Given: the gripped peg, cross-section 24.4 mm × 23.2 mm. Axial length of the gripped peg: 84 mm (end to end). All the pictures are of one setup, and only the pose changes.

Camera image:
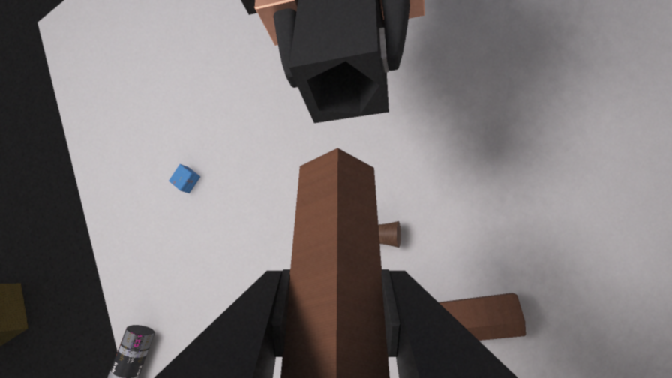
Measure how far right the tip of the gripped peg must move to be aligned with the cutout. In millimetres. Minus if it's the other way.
1.1

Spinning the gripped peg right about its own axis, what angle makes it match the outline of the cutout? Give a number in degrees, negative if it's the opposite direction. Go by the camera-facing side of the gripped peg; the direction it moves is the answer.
3

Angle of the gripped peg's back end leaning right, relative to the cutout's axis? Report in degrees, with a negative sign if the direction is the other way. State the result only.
1

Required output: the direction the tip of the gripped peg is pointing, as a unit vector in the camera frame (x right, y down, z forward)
[0.01, -0.78, 0.62]

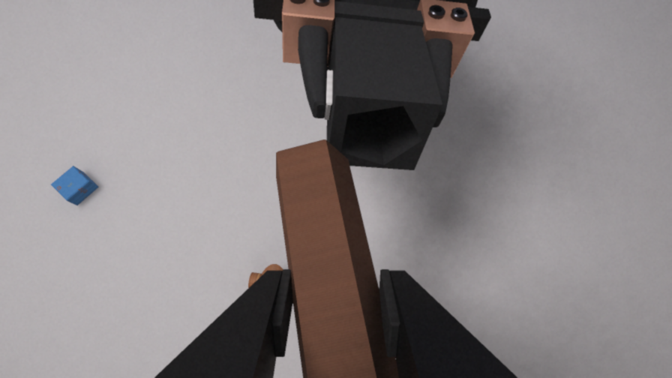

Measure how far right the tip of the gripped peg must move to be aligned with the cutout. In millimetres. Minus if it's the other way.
22.1

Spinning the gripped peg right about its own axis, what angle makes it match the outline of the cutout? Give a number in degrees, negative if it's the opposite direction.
-1

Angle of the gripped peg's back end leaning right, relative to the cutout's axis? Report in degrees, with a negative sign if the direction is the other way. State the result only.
10

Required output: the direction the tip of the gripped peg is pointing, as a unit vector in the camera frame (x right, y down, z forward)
[-0.19, -0.88, 0.44]

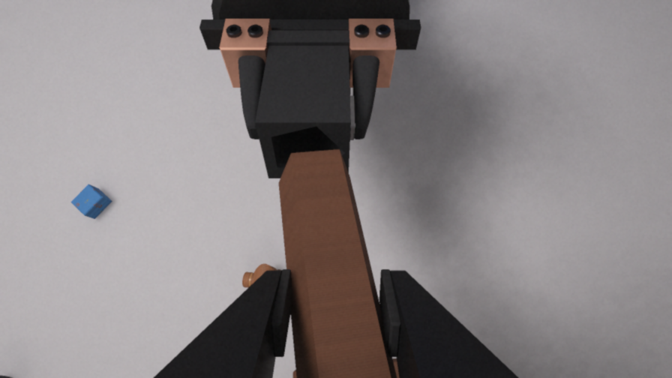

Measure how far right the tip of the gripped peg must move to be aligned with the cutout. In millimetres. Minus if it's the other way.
-3.2

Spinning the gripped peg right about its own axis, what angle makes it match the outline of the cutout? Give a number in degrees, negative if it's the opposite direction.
-22

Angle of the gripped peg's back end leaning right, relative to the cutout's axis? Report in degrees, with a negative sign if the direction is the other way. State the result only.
9

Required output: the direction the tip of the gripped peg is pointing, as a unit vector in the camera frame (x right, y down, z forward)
[-0.16, -0.80, 0.57]

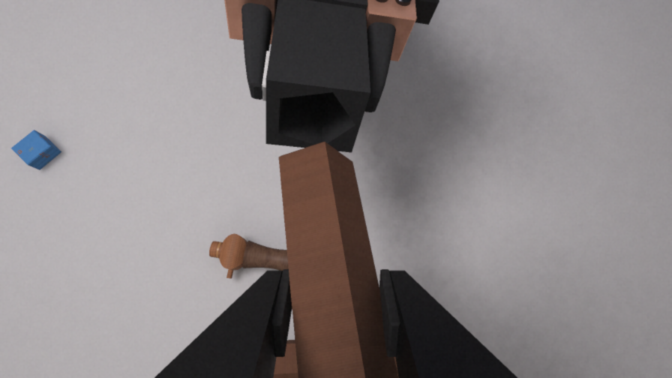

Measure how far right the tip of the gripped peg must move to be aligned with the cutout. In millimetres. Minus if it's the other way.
-0.5

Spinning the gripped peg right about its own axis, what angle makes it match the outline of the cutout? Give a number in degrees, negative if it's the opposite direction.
9

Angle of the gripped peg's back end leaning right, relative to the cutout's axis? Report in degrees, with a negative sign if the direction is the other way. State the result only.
9

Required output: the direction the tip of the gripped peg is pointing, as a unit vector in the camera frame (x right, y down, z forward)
[-0.15, -0.85, 0.50]

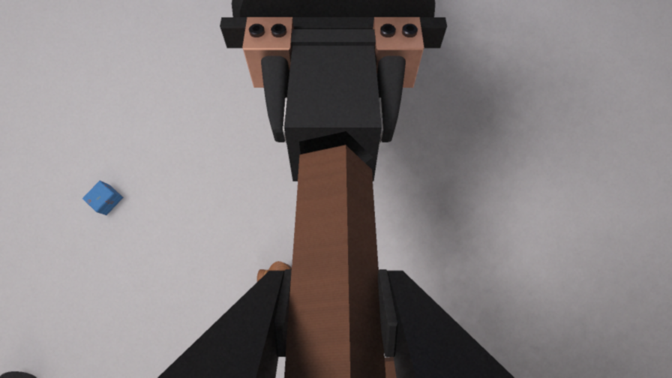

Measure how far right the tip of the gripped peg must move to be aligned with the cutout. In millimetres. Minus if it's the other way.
0.0

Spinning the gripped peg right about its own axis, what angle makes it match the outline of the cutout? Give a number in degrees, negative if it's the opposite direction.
0

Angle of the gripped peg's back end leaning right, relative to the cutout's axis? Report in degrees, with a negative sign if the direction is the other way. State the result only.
0

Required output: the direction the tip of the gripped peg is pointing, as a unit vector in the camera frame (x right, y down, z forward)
[0.00, -0.83, 0.56]

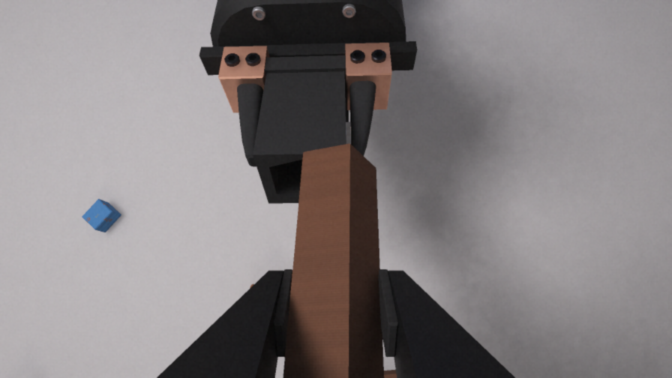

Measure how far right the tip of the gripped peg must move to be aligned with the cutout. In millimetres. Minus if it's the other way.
-11.0

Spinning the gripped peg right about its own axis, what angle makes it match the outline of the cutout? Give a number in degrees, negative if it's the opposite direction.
-2

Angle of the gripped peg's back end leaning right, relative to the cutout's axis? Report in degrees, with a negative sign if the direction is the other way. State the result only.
-1

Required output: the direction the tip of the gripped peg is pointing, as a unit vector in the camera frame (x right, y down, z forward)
[0.03, -0.85, 0.53]

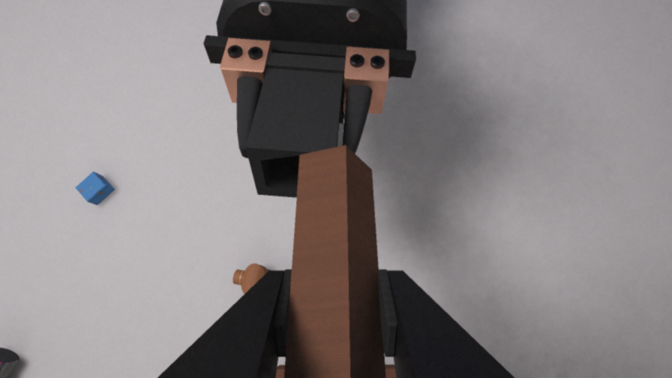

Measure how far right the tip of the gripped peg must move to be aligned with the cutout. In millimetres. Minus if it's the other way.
-13.2

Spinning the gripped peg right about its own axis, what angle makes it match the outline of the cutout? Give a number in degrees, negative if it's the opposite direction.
2

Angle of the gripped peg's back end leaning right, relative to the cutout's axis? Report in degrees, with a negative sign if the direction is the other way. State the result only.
4

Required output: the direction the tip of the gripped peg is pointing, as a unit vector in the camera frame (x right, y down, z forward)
[0.00, -0.83, 0.56]

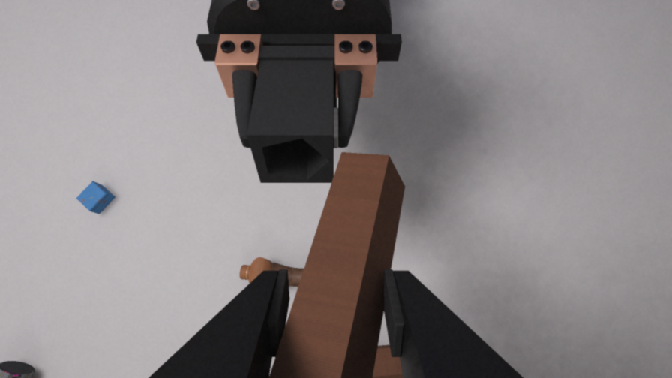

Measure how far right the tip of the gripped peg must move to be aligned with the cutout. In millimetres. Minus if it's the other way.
-26.5

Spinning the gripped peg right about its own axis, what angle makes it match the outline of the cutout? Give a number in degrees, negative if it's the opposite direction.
-8

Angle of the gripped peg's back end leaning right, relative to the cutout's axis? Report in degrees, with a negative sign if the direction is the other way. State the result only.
-14

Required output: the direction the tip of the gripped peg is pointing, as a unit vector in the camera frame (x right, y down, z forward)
[0.24, -0.78, 0.58]
